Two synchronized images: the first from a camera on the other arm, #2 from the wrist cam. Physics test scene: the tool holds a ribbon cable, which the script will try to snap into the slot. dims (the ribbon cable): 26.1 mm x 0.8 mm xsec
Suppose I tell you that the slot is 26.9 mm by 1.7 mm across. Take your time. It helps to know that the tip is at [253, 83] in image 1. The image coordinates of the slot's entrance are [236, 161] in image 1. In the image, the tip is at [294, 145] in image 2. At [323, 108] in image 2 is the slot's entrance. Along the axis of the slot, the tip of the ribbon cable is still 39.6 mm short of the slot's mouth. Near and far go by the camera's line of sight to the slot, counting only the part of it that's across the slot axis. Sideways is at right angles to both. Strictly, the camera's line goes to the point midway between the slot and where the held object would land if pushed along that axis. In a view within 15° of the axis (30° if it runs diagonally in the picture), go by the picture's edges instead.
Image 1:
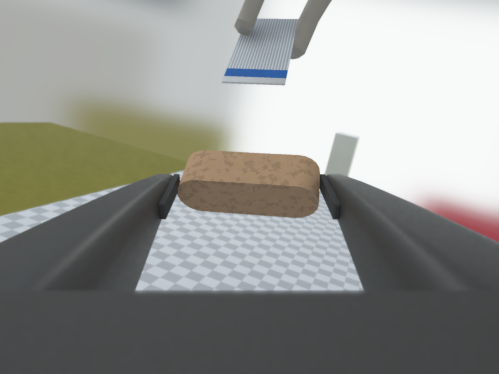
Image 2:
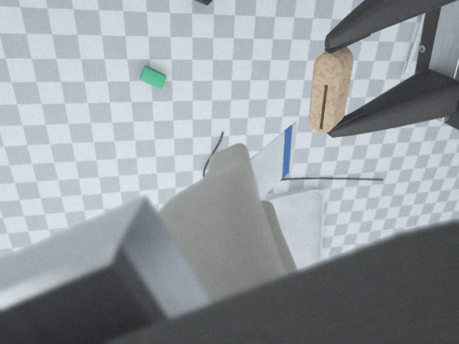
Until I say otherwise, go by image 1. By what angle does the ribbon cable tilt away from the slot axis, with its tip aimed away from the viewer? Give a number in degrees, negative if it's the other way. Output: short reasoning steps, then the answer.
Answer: Tip at [253, 83]
50 mm back along its center line: [270, 25]
If it were straight, that would be at [267, 27]
The difference has a component of 3.3 px toward the viewer
At about 1.99 px/mm, that's 3.3 / 1.99 = 1.7 mm
Its rear end leans asin(1.7 / 50) = 2° that way, so its tip points away from the viewer
Final answer: +2
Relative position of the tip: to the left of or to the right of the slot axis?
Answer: Left
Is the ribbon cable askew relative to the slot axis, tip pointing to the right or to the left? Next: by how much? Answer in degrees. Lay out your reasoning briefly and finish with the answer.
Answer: Tip at [253, 83]
50 mm back along its center line: [270, 25]
If it were straight, that would be at [267, 27]
The difference has a component of 2.3 px to the right
At about 2.04 px/mm, that's 2.3 / 2.04 = 1.1 mm
Its rear end leans asin(1.1 / 50) = 1° that way, so its tip points to the left
Final answer: 1° left
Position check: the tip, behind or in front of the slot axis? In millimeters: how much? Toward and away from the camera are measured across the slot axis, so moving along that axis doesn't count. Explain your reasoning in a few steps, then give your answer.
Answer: Image 1: tip at [253, 83], slot at [236, 161]
Image 2: tip at [294, 145], slot at [323, 108]
Let g be the gap along the axis, d the offset away from image 1's camera, and s the offset to the right in image 1
s ≈ -1.2 mm
In image 1 it looks 32.1 mm out along the axis: 0.7 g - 0.71 d = 32.1
In image 2 it looks 20.7 mm out along the axis: 0.61 g + 0.63 d - 0.48 s = 20.7
Solving: g = 39.5 mm, d = -6.3 mm
Final answer: 6.3 mm in front
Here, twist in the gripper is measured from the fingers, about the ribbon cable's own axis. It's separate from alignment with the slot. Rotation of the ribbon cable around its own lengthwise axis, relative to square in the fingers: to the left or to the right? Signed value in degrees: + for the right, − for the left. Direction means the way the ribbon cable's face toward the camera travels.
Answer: -28
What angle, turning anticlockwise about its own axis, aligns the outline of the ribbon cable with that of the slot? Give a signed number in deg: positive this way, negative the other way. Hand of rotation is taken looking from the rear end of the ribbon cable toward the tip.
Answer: 0
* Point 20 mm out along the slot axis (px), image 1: [245, 125]
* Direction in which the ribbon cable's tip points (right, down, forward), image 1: [-0.18, 0.74, -0.65]
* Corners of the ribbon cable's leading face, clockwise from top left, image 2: [295, 121], [297, 122], [293, 167], [291, 167]
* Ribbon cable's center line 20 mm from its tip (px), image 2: [270, 167]
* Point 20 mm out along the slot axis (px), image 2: [304, 124]
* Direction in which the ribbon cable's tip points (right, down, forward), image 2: [0.63, -0.51, 0.59]
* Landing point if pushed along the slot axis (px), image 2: [334, 110]
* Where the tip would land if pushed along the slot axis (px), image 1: [236, 147]
